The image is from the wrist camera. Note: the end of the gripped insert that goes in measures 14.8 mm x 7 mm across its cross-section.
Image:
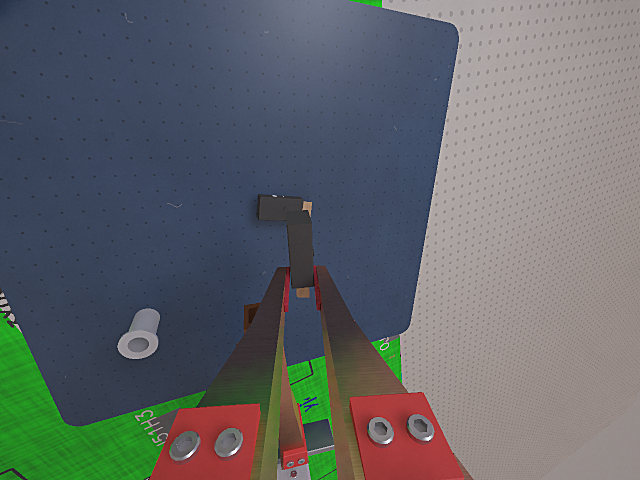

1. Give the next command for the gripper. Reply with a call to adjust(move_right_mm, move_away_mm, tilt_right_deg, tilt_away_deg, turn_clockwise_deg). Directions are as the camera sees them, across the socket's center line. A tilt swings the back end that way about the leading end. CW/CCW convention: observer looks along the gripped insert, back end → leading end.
adjust(-28.1, -2.7, 0, 0, -6)

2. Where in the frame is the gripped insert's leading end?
(302, 290)

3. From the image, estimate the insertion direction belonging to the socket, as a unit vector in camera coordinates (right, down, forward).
[0.02, 0.90, 0.43]

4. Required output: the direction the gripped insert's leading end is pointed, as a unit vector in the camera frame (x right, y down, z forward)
[0.02, 0.90, 0.43]

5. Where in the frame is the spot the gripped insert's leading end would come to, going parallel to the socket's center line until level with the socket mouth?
(303, 304)
